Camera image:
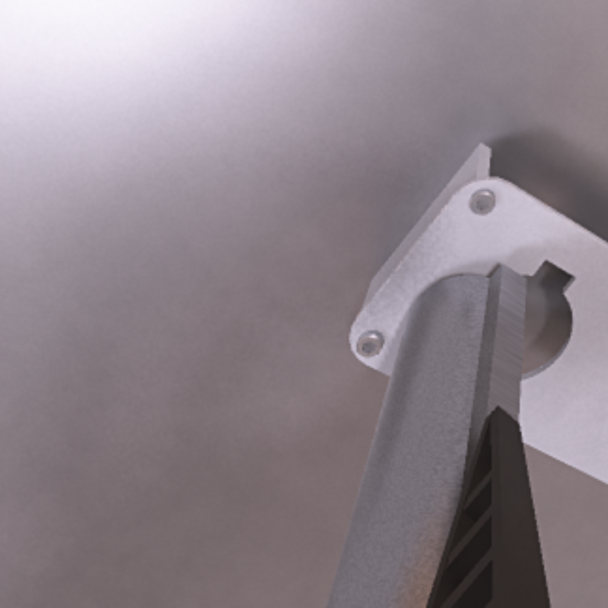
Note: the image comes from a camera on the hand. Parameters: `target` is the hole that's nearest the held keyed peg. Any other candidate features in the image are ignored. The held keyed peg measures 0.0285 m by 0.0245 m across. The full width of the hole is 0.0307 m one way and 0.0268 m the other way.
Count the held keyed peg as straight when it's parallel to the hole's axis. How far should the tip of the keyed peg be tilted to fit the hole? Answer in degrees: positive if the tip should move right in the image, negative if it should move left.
-3°
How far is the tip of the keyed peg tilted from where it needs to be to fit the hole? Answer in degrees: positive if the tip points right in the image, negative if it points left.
+3°
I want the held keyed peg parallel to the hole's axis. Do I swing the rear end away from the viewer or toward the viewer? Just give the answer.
toward
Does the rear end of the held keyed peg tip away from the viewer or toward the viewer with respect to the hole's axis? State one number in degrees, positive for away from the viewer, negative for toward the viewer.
5
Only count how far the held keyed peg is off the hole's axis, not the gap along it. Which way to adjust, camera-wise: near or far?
Far.
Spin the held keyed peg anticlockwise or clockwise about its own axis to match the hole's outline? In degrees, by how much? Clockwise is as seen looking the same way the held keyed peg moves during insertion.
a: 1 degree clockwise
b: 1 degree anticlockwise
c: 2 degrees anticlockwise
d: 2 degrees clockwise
c
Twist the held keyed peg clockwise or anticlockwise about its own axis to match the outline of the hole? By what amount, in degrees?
2 degrees anticlockwise
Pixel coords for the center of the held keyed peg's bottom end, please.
[466, 323]
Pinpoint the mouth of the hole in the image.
[512, 329]
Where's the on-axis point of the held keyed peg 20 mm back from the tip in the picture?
[449, 422]
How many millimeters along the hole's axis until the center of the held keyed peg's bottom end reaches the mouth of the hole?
2 mm
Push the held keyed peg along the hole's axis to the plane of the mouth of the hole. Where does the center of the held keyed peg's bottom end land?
[467, 315]
